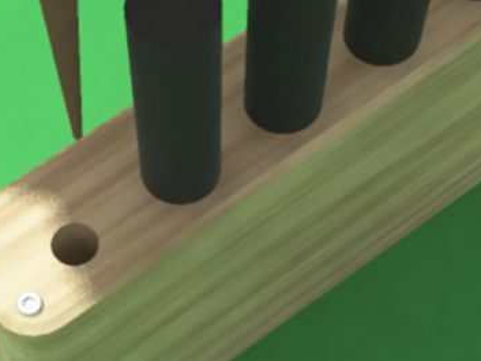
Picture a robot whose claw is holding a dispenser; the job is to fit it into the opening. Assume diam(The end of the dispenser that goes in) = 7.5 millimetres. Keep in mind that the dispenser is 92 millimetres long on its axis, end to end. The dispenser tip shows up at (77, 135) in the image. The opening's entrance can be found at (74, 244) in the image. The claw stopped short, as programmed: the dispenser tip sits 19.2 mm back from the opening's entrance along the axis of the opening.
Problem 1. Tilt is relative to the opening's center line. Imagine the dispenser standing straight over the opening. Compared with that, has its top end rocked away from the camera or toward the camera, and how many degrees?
Away from the camera, 4 degrees.
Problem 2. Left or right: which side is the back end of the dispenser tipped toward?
Right
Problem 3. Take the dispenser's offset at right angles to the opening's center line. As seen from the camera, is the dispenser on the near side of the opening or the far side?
far
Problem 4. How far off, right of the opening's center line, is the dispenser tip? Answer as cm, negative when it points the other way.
+0.39
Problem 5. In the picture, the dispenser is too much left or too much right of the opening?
Too much right
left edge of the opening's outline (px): (50, 249)
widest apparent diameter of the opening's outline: 49 px
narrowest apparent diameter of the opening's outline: 43 px
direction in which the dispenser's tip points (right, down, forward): [0.03, 0.42, 0.91]
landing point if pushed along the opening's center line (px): (89, 199)
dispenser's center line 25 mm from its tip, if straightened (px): (58, 31)
